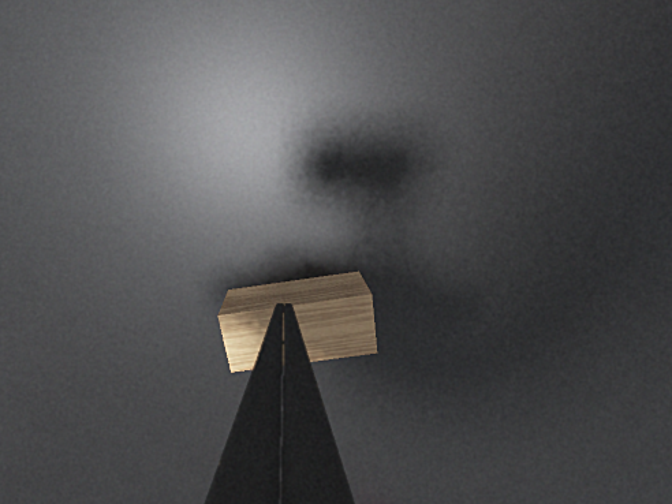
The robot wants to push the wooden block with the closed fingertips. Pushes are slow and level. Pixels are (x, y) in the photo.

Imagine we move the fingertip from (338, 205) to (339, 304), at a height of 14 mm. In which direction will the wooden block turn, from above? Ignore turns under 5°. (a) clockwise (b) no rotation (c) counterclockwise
a
